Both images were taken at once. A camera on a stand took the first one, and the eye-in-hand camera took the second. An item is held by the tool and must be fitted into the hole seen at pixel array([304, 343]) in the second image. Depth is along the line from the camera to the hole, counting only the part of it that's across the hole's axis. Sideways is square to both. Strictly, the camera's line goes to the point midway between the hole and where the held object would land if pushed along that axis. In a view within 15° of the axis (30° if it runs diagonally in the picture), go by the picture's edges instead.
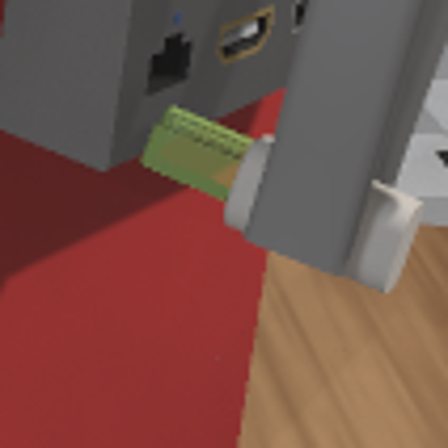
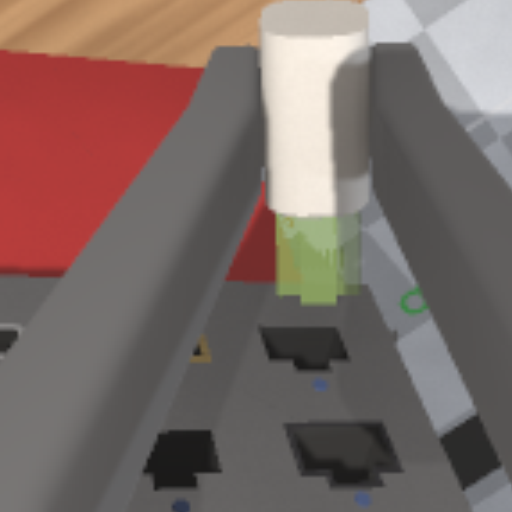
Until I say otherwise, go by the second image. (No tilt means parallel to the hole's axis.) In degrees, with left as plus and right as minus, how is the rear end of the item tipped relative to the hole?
+16°
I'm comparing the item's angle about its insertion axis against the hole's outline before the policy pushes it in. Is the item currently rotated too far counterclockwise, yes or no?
No.
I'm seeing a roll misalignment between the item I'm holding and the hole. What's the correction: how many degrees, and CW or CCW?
16° CCW
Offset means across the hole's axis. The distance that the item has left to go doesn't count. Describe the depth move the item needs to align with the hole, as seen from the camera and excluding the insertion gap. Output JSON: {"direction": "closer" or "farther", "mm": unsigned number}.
{"direction": "closer", "mm": 11.1}
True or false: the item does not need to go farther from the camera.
True
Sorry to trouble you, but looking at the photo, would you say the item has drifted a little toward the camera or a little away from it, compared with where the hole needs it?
away
